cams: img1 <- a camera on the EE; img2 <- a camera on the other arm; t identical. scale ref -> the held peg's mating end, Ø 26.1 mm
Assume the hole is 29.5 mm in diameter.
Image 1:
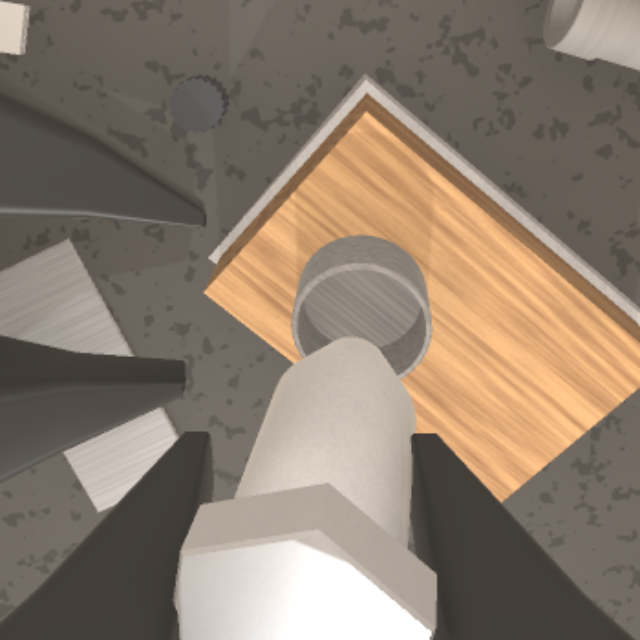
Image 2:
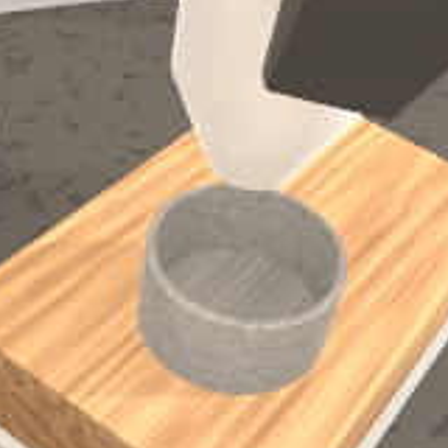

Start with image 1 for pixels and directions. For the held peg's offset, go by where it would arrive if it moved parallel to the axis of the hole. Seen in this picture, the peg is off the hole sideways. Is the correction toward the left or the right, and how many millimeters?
Toward the right, 1.3 mm

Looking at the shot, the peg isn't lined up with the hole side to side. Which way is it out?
Left

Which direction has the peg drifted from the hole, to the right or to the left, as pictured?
It has drifted to the left.

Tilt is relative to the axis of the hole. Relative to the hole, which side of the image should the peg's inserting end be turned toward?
Left

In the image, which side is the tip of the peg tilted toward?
Right

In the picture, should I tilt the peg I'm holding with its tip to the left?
Yes

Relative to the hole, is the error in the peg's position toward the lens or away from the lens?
Toward the lens

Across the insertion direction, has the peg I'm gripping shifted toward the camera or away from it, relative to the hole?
It has shifted toward the camera.

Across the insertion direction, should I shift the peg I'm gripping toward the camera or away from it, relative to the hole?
I should shift it away from the camera.
